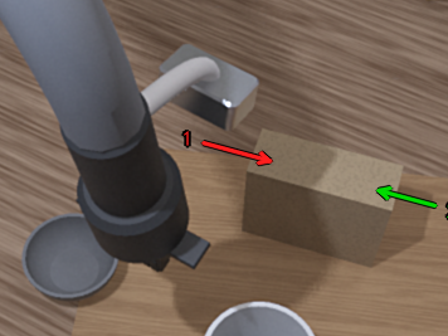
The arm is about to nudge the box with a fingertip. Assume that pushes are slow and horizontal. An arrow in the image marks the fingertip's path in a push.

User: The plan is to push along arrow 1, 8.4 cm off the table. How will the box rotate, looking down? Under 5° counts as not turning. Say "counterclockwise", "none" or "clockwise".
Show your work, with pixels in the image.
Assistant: The push goes from (203, 143) to (269, 160).
In the image, it goes mostly right.
The center of mass is at (318, 200). Projected to the push's height, it's at (323, 175).
The push's line passes through the center of mass.
Pushing right, through the center of mass, slides it with almost no turn.
Answer: none
